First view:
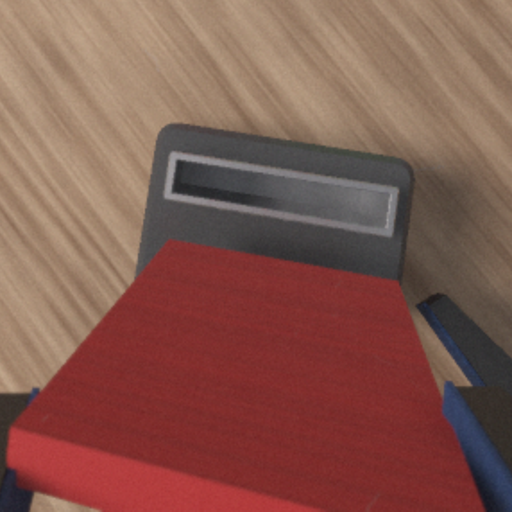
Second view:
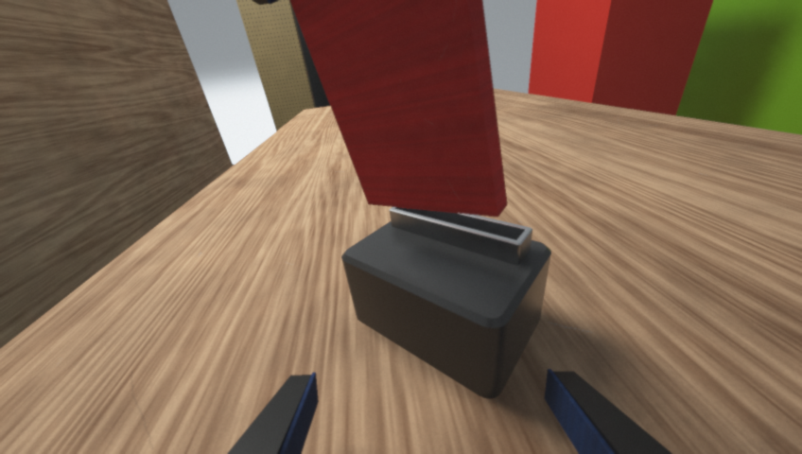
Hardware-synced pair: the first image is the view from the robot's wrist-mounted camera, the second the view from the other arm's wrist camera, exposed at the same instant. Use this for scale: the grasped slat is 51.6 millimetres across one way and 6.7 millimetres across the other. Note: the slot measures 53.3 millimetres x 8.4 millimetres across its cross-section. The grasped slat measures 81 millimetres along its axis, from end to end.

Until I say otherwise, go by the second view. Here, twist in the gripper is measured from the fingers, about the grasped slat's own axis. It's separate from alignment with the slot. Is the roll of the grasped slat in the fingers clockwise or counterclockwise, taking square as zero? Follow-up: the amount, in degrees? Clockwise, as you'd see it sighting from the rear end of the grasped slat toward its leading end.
8° clockwise

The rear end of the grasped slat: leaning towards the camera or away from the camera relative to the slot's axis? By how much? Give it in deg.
2° towards

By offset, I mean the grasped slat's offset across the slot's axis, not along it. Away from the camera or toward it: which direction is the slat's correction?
Away from the camera.

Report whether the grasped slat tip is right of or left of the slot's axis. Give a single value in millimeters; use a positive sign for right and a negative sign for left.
-8.7

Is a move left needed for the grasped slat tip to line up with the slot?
no

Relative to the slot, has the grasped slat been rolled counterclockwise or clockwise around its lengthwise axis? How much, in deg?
1° counterclockwise

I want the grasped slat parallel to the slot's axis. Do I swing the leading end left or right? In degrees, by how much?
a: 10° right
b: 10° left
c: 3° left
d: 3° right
b
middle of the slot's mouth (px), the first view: (279, 193)
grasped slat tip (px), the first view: (277, 273)
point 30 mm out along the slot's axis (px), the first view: (292, 207)
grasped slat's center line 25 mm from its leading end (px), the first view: (269, 315)
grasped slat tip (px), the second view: (427, 205)
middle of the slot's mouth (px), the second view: (452, 217)
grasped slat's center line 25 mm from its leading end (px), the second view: (407, 131)
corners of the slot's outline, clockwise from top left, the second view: (394, 208), (406, 201), (525, 228), (516, 239)
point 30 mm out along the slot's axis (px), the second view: (450, 140)
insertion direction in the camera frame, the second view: [0.11, 0.86, 0.49]
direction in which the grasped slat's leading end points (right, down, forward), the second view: [0.29, 0.83, 0.49]
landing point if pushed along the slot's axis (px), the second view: (429, 237)
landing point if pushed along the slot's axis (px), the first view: (273, 261)
